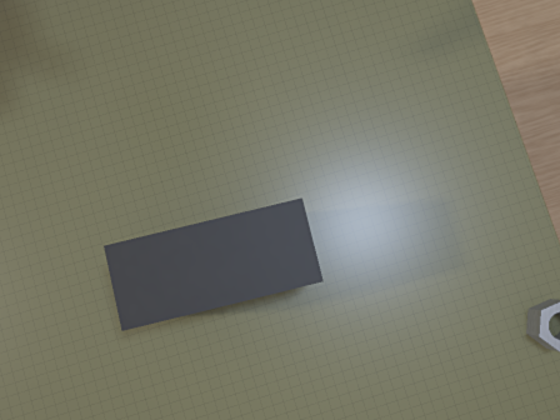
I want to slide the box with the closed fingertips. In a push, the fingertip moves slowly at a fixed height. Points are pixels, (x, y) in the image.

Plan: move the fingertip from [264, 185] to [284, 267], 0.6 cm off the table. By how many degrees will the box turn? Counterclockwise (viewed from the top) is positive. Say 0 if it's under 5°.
-30
